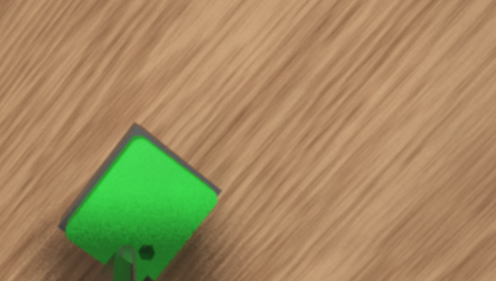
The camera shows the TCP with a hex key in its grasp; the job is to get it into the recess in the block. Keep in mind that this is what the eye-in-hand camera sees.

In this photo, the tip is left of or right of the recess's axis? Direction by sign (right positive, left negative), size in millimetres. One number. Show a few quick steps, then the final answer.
Tip at (126, 251), recess at (146, 253)
Gap along the axis ≈ 4.4 mm
Pushed straight in, it lands at (126, 247)
Its miss has a component of 19.3 px left
Scale that way ≈ 2.77 px/mm
Offset = 19.3 / 2.77 = 7.0 mm
Answer: -7.0

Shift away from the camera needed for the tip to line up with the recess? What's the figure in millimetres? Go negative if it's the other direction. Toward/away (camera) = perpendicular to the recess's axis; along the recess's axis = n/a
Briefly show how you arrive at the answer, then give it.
Tip at (126, 251), recess at (146, 253)
Gap along the axis ≈ 4.4 mm
Pushed straight in, it lands at (126, 247)
Its miss has a component of 8.6 px closer to the camera
Scale that way ≈ 2.64 px/mm
Offset = 8.6 / 2.64 = 3.3 mm
Answer: 3.3

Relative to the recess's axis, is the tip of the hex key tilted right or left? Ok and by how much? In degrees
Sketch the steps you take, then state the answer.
Tip at (126, 251)
10 mm back along its center line: (126, 261)
If it were straight, that would be at (127, 261)
The difference has a component of 1.2 px left
At about 2.98 px/mm, that's 1.2 / 2.98 = 0.4 mm
Its back end leans asin(0.4 / 10) = 2° that way, so its tip points right
Answer: Right, 2°
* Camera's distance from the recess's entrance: 20.3 cm
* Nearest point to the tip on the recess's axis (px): (147, 257)
